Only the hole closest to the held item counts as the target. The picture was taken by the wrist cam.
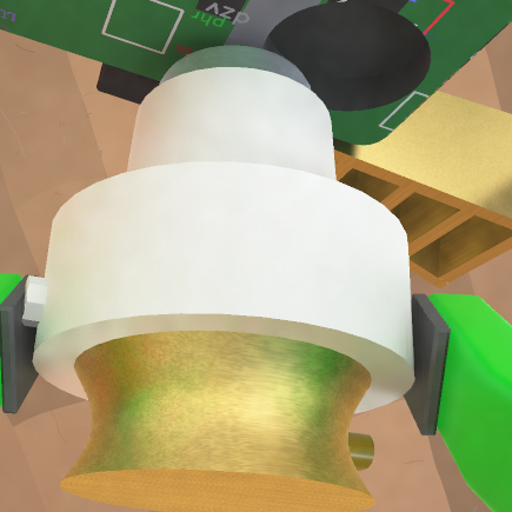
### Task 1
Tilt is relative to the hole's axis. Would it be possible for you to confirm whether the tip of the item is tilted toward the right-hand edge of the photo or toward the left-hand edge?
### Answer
It is tilted toward the left-hand edge.

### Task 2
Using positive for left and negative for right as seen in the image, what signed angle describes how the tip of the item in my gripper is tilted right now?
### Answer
5°

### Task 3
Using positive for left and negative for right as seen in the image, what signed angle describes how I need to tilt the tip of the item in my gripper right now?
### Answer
-5°

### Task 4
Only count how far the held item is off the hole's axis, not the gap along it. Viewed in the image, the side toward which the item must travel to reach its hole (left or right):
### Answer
Right

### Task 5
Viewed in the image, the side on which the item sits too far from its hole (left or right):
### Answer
Left

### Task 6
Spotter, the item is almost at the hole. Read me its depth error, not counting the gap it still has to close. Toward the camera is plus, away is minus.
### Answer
-8 mm

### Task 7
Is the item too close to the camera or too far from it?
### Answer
Too far
